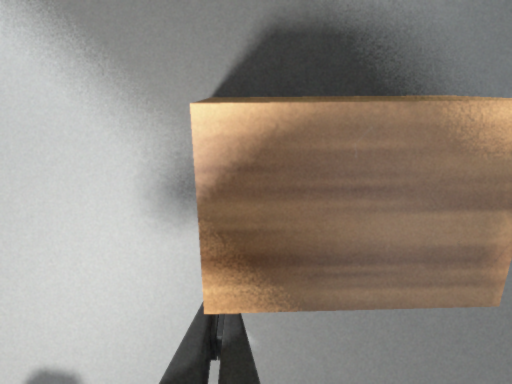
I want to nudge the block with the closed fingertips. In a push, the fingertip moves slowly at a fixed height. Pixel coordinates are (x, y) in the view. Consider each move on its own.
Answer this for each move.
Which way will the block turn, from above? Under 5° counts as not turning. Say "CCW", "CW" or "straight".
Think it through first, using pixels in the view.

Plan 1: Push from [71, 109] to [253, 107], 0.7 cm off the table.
Center of mass: [340, 191]
Looking along the push, its line passes 2.5 cm left of the center of mass.
Pushing on the left turns it clockwise.
Answer: CW

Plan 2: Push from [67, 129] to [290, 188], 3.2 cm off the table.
Center of mass: [340, 191]
The line of the push goes through the center of mass.
That leaves almost no lever to turn it.
Answer: straight
